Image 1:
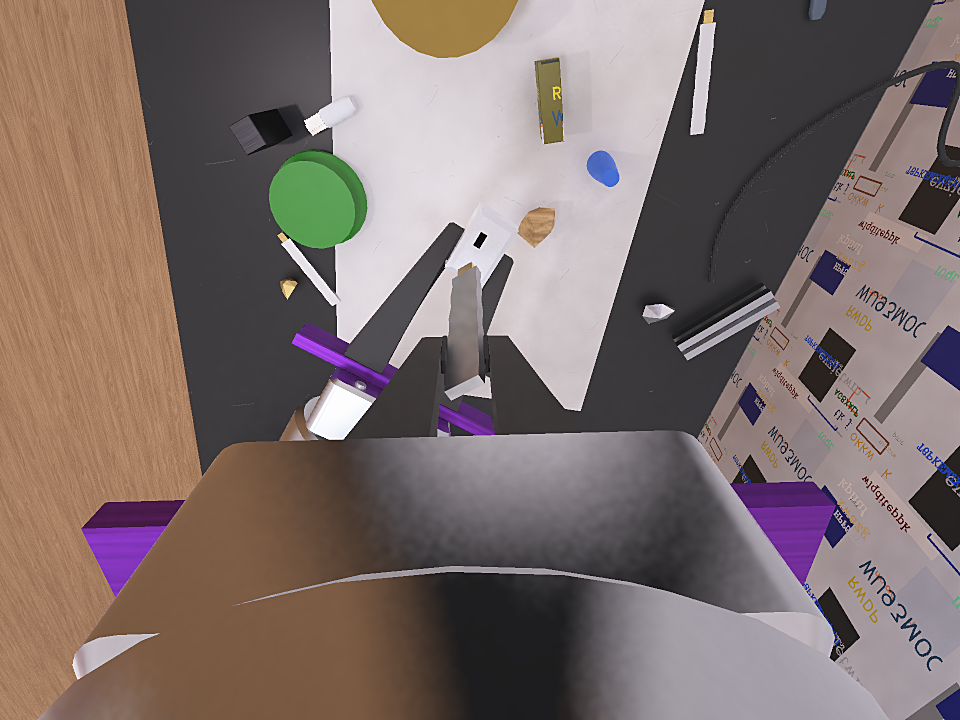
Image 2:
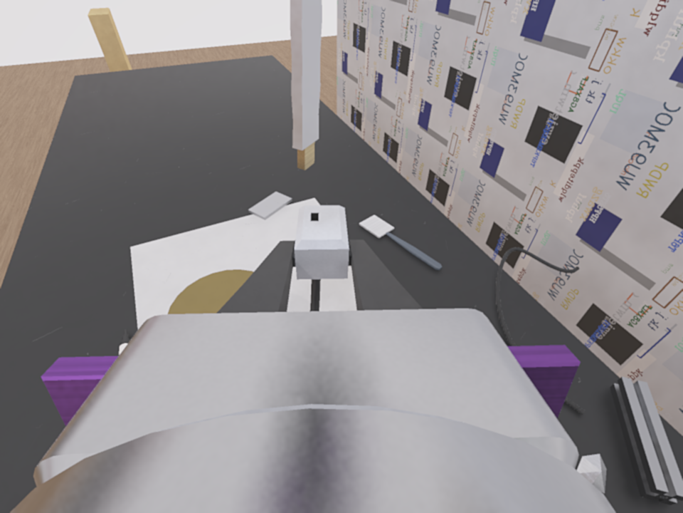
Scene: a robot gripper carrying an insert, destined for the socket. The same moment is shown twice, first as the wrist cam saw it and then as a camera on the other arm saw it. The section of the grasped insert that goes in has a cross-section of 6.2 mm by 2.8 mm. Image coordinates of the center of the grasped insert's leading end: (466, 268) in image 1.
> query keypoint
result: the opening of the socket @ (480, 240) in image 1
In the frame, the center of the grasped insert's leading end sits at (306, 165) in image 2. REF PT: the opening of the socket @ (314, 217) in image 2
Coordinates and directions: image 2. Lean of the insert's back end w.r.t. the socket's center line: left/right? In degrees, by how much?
2.7° right
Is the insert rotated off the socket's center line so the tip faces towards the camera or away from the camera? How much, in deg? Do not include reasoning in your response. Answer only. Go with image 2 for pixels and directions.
5.4° away
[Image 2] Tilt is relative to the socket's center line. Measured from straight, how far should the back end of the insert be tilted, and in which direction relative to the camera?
5.4°, away from the camera
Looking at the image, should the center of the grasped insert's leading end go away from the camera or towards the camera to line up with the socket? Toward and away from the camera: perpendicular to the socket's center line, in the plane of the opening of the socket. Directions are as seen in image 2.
Away
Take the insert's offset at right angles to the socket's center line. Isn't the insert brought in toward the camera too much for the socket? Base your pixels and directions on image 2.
Yes
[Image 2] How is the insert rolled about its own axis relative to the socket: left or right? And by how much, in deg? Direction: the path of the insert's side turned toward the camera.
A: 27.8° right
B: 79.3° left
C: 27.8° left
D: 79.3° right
C
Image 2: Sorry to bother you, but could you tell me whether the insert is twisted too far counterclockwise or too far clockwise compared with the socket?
Clockwise
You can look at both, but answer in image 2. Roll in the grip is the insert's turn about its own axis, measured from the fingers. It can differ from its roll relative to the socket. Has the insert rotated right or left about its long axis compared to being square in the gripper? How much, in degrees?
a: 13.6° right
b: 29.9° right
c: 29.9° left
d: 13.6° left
b
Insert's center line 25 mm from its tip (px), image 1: (466, 295)
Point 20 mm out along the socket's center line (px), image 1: (481, 251)
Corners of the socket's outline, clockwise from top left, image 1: (481, 231), (487, 235), (479, 249), (472, 245)
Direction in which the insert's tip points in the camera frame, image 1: [-0.02, -0.53, 0.85]
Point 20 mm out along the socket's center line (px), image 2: (313, 167)
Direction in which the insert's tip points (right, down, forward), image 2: [-0.07, 0.75, 0.66]
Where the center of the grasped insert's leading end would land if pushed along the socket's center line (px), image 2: (308, 227)
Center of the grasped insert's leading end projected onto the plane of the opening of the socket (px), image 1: (466, 253)
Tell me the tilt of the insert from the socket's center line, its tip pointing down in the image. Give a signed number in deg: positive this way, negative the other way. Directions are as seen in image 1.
-6.0
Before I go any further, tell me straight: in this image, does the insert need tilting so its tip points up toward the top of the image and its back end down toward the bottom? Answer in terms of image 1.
No
